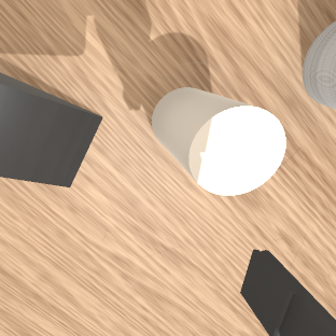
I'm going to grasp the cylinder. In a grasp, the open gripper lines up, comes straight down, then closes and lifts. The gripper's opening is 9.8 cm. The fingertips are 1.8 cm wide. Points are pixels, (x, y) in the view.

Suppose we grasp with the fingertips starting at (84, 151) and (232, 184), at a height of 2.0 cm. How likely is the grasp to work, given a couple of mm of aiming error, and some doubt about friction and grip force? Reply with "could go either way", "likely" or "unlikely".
unlikely
